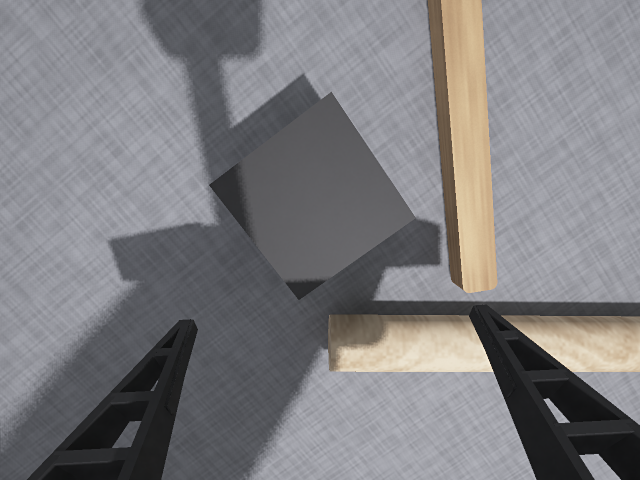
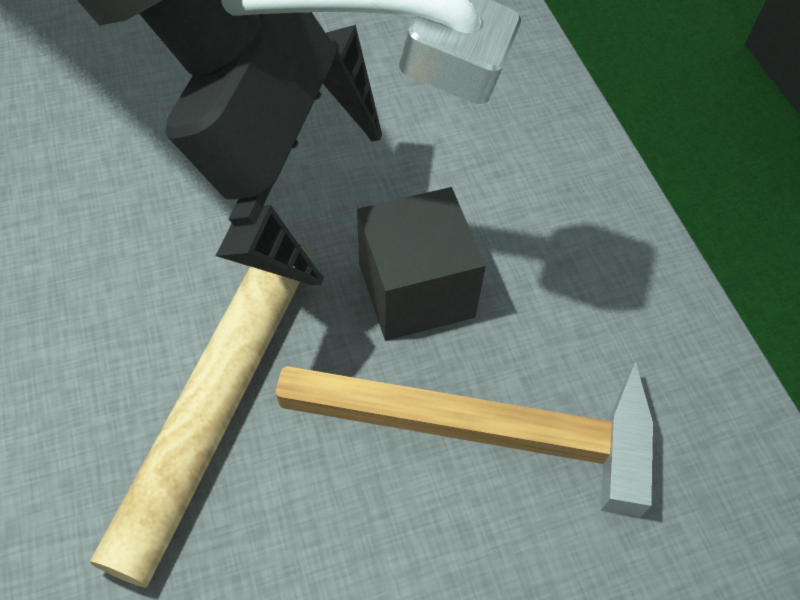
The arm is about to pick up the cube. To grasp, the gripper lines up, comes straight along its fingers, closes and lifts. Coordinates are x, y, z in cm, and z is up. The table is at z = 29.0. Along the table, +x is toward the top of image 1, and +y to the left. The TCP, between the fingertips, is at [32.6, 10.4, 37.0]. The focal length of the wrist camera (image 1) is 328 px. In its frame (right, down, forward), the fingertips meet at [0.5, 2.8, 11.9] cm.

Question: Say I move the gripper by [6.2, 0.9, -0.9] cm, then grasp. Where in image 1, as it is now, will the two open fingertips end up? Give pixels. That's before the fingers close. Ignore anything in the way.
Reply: [167, 148] and [448, 137]

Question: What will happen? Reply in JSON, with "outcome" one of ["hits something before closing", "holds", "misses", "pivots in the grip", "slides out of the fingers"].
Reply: {"outcome": "misses"}
